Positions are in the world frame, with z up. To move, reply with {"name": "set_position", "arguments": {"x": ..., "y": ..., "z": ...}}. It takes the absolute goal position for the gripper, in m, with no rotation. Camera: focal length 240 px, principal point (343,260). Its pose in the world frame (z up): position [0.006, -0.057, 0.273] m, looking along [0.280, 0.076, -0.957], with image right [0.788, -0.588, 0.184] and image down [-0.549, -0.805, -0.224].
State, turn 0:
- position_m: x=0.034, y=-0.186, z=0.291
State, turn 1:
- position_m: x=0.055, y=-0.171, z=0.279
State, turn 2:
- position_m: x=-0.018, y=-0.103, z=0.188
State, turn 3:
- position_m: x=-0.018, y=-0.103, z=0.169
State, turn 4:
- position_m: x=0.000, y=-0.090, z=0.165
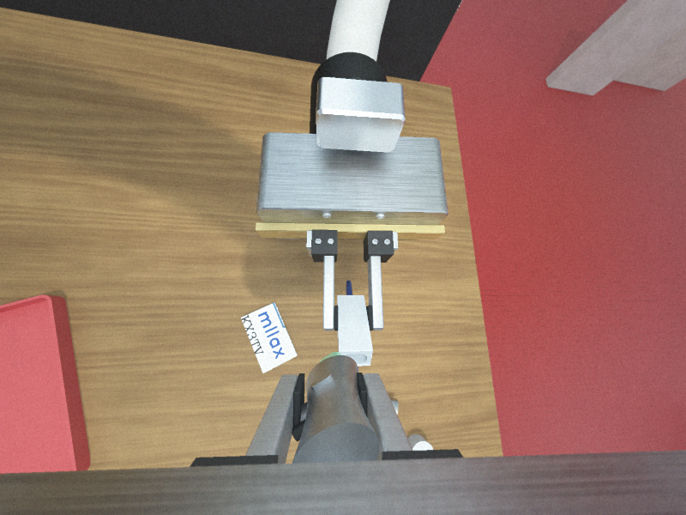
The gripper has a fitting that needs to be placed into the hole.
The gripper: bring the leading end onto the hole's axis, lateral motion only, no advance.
{"name": "set_position", "arguments": {"x": 0.007, "y": -0.105, "z": 0.159}}
